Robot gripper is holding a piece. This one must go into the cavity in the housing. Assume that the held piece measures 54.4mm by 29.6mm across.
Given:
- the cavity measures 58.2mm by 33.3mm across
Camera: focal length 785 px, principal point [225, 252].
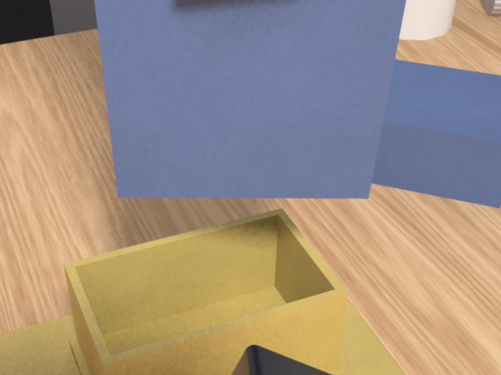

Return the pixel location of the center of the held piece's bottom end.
[242, 155]

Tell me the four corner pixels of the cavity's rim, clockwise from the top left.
[74, 266], [278, 214], [335, 289], [110, 355]

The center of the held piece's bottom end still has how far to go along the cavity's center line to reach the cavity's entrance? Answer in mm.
34.3 mm

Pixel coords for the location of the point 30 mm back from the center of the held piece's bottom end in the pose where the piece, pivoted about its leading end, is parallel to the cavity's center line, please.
[243, 31]

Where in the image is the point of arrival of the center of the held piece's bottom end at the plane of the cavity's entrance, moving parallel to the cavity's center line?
[240, 267]

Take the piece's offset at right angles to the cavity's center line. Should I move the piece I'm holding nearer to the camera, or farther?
I should move it nearer.

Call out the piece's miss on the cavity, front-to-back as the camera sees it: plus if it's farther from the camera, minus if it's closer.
+4.0 mm

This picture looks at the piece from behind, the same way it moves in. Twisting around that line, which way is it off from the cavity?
Clockwise.

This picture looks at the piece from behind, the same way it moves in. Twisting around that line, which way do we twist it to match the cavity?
Counterclockwise.

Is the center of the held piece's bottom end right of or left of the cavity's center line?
Right

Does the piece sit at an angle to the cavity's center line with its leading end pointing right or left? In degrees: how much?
Left, 1°

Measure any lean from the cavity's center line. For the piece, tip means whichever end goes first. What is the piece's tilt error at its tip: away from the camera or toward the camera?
The tip is off by 6° away from the camera.

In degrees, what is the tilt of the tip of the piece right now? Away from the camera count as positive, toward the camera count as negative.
+6°
